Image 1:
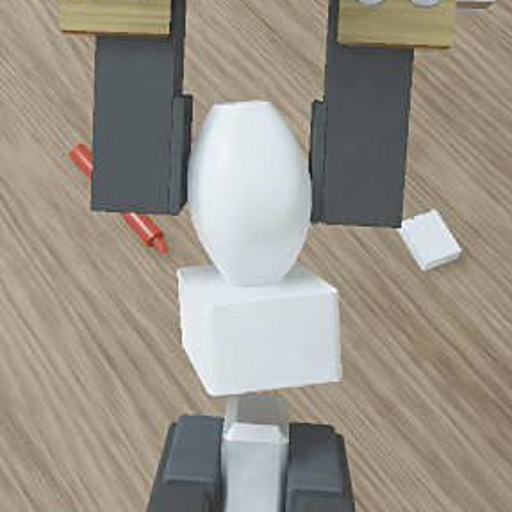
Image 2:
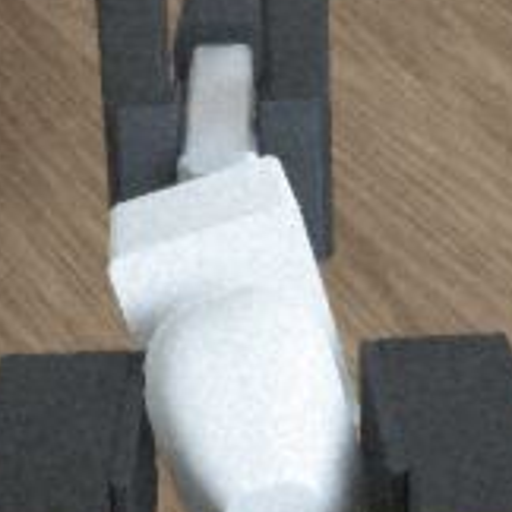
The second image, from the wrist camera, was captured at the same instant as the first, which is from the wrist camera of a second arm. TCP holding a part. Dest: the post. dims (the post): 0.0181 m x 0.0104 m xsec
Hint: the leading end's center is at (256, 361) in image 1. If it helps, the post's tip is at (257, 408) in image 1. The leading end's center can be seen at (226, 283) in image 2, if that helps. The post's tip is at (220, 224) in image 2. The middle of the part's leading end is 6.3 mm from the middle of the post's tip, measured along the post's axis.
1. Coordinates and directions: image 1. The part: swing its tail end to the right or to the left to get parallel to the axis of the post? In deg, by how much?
right, 6 degrees
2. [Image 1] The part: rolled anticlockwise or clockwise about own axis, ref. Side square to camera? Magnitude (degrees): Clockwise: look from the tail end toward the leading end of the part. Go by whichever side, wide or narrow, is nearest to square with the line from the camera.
anticlockwise, 12 degrees
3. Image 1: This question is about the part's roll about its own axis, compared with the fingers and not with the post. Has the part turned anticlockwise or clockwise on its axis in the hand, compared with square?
anticlockwise
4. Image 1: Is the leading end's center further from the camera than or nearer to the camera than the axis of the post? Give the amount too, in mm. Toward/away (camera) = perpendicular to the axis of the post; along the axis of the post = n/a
further, 4.7 mm
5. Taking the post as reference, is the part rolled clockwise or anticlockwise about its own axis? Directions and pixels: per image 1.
anticlockwise
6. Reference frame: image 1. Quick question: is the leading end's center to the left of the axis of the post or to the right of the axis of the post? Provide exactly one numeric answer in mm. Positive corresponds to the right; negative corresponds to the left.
-0.5
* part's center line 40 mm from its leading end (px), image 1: (242, 122)
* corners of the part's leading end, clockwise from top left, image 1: (181, 344), (294, 331), (344, 381), (209, 397)
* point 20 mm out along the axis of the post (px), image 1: (263, 288)
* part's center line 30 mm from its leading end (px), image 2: (259, 440)
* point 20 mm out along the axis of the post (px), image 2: (219, 307)
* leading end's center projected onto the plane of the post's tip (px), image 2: (226, 258)
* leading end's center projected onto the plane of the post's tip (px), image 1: (254, 397)
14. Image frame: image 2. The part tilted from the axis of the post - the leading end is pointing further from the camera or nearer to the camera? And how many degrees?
further, 1 degree
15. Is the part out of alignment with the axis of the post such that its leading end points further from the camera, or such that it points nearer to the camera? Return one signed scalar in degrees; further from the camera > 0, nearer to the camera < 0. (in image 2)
1
